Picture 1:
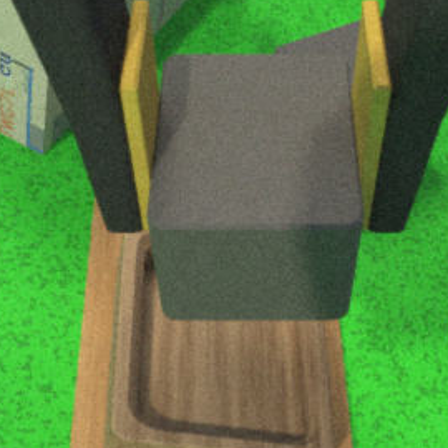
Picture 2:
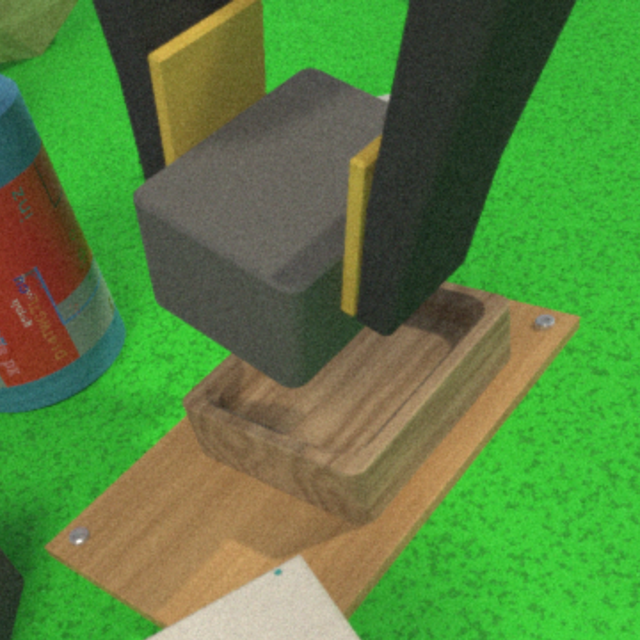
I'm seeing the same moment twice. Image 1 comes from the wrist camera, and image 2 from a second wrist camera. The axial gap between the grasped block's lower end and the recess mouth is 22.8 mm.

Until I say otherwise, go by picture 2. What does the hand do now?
Swing the grasped block's top 10 degrees to the left and 13 degrees away from the viewer, pivoting on its bottom. Roll it 2 degrees anticlockwise, as seen from its top. Move the grasped block 4.9 mm to the right and 5.3 mm away from the viewer. Then guide it straight in.
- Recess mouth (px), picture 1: (227, 332)
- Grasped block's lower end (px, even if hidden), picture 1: (255, 232)
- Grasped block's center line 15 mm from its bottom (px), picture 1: (255, 168)
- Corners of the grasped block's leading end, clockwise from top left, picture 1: (177, 157), (333, 157), (346, 319), (164, 319)
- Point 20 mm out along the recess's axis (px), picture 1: (253, 271)
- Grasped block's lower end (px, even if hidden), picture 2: (301, 273)
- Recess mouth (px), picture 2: (345, 349)
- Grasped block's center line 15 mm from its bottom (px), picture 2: (301, 205)
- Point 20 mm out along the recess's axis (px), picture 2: (327, 264)
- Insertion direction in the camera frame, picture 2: [0.20, 0.67, 0.71]
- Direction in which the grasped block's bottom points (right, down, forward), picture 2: [0.00, 0.52, 0.85]
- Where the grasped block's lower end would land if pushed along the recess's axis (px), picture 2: (325, 371)
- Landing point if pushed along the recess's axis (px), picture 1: (225, 305)
